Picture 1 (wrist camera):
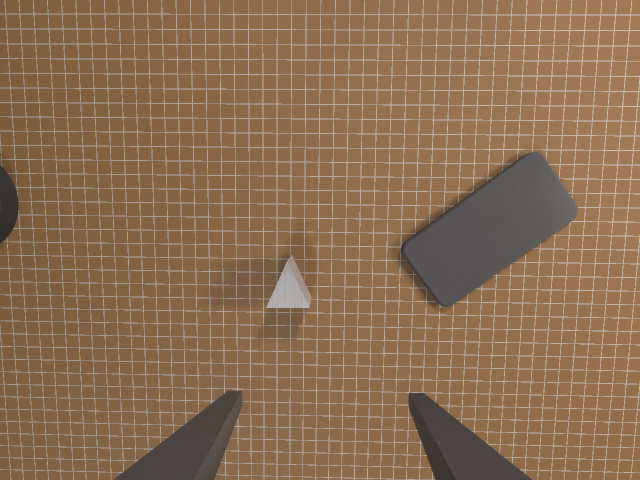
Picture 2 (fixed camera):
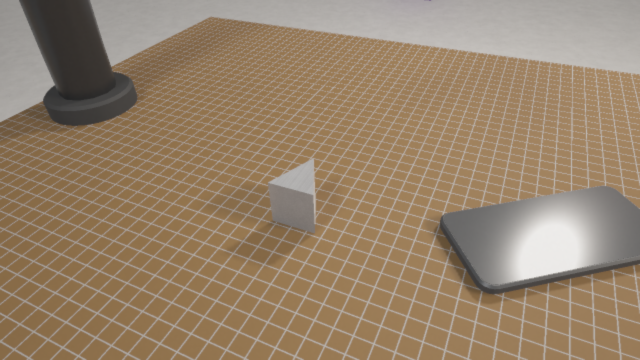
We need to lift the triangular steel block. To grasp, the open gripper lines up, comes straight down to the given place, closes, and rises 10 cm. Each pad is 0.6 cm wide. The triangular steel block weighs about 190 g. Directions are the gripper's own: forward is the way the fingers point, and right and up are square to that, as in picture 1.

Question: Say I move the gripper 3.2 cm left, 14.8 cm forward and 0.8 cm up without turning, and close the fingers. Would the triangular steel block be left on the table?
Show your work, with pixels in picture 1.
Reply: Open fingertips: [247, 287] and [324, 288]
Their height above the table: 2.9 cm
Way in: clear.
The fingers overlap it by 0.7 cm from their tips.
Width at the pads: 2.3 cm
Once gripped, the pads press on it about 25° from head-on.
Weight: about 190 g
Center of mass: [290, 287], 0.2 cm horizontally from the middle of where it's gripped
The pads can hold that.
Answer: No
